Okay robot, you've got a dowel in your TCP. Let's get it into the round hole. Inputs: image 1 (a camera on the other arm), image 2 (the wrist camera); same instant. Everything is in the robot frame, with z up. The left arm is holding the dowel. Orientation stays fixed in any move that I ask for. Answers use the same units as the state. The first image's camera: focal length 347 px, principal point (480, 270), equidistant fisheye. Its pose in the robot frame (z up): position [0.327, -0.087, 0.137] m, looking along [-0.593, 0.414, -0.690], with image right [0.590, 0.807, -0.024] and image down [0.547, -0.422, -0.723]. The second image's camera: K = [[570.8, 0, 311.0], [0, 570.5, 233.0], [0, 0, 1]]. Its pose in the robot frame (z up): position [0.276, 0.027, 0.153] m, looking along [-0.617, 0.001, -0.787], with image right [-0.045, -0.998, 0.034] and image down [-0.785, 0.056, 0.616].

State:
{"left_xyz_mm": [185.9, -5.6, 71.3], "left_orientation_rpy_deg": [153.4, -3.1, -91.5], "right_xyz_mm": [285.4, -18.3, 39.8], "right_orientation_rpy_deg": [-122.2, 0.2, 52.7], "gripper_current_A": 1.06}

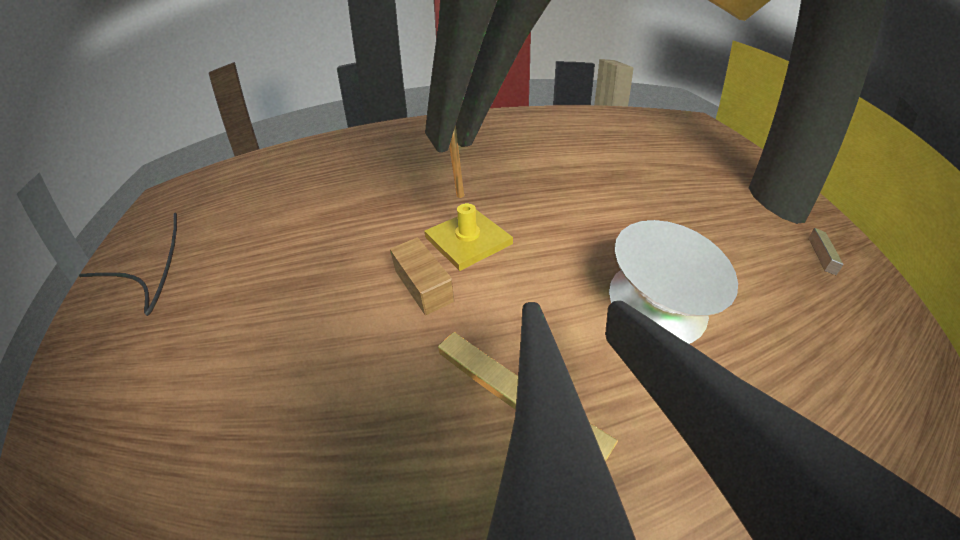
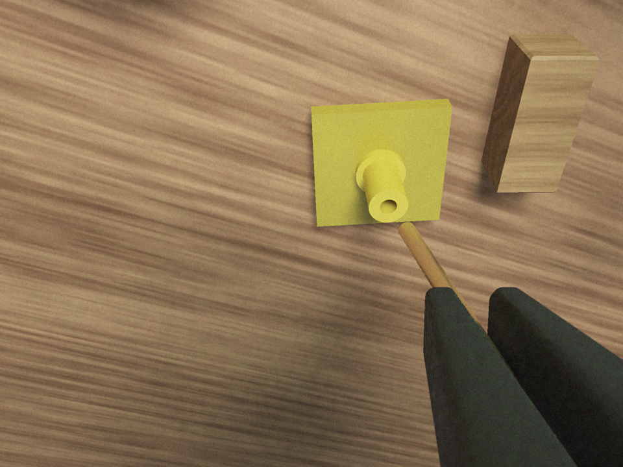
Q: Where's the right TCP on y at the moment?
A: -18.3 mm
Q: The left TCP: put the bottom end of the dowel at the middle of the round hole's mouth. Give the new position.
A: [186.2, -2.3, 60.9]
